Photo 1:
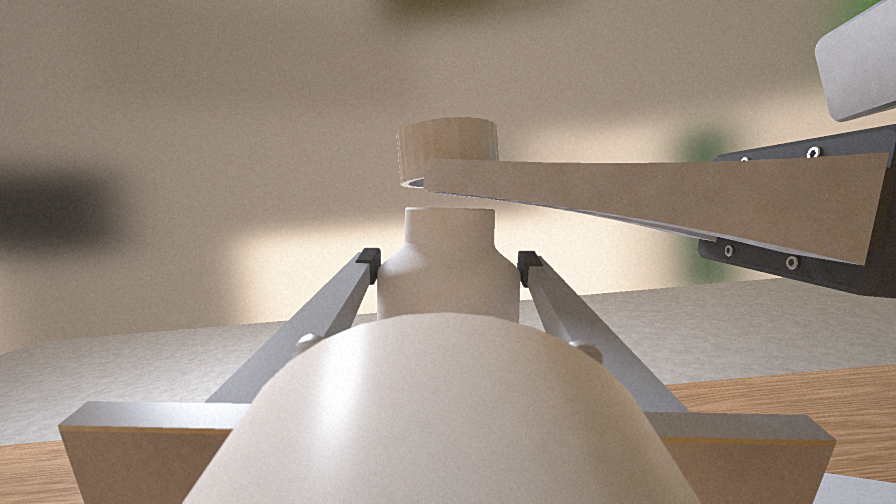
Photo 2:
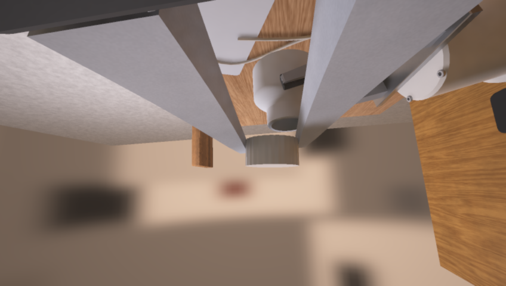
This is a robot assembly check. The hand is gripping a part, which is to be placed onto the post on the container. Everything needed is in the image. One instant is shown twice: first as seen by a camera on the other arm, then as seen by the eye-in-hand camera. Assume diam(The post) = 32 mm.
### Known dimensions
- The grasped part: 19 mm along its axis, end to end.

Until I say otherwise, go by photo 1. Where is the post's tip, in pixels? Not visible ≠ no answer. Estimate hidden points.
(450, 208)

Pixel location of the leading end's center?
(450, 181)

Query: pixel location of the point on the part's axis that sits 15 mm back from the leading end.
(447, 142)

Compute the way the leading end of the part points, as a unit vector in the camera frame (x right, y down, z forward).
[0.08, 1.00, 0.04]

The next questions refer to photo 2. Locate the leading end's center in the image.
(271, 140)

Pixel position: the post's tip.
(289, 125)

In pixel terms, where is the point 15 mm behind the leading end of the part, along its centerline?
(272, 160)

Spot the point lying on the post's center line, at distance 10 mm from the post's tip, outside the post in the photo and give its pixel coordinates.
(290, 137)

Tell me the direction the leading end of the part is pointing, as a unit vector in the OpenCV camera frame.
[0.00, -0.98, 0.17]

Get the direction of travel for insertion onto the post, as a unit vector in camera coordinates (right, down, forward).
[-0.04, -0.96, 0.27]

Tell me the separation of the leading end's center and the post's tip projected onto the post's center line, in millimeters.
10.6 mm

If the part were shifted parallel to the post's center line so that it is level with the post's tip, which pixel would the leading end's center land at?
(270, 126)

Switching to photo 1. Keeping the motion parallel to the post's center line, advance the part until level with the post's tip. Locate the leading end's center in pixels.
(450, 209)

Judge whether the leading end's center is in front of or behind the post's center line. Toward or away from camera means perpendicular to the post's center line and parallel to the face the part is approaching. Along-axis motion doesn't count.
Behind

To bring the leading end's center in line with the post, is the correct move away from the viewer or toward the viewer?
Toward

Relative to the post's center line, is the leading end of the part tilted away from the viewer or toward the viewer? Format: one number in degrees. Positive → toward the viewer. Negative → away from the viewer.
3

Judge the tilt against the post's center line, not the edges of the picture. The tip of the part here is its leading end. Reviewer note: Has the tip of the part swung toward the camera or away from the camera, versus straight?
The tip has swung 3° toward the camera.
